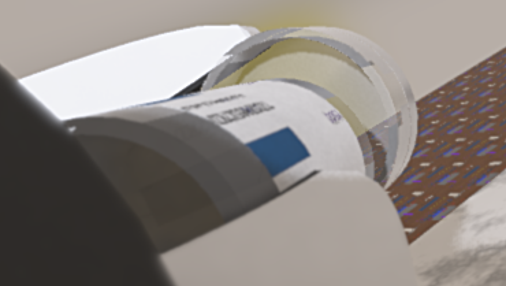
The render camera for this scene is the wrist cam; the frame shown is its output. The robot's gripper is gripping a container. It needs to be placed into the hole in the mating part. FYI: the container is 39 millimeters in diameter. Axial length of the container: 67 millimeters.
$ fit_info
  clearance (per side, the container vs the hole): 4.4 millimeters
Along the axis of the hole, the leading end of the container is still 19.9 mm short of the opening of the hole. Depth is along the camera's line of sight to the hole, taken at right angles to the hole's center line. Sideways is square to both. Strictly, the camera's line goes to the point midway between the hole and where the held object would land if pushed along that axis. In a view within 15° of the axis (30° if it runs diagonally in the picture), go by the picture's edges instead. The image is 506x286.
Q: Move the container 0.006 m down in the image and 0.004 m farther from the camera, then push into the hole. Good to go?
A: No. That move goes the wrong way. Swing the container's back end 2° farther from the camera, pivoting on its leading end. Move the container 0.006 m up in the image and 0.004 m farther from the camera. Then guide it straight in.
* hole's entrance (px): [295, 132]
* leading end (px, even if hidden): [290, 163]
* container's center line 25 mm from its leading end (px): [242, 190]
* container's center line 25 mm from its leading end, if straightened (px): [237, 191]
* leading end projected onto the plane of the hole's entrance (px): [321, 147]
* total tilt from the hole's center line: 2°
